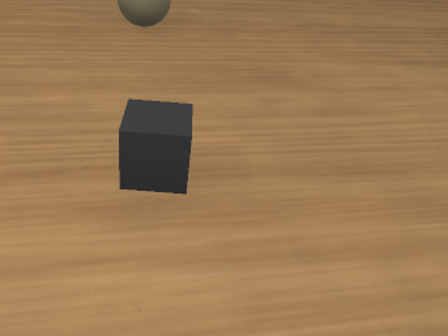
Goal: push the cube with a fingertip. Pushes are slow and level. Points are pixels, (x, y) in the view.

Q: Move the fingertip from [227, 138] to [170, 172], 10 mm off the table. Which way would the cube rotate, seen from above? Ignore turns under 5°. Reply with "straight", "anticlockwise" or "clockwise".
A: clockwise
